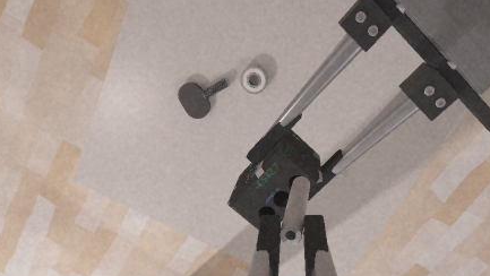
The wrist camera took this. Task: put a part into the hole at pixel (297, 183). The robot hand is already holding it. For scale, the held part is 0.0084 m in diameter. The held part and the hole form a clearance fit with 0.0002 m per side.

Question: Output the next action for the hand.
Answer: Swing the part's back end 4° right and 3° to the near side, pivoting on its tip. Shift the part 2 mm left and 5 mm to the far side. Then slide it straight in.

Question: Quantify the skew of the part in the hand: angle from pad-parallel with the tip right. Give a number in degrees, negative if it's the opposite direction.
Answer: 6
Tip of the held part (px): [301, 184]
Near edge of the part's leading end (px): [301, 176]
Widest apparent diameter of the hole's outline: 17 px
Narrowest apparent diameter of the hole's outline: 16 px
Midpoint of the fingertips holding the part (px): [292, 225]
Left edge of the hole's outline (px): [288, 183]
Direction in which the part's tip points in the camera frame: [0.12, -0.46, 0.88]
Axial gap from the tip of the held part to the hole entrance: 15 mm
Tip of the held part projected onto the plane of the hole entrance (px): [301, 174]
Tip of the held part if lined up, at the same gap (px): [296, 194]
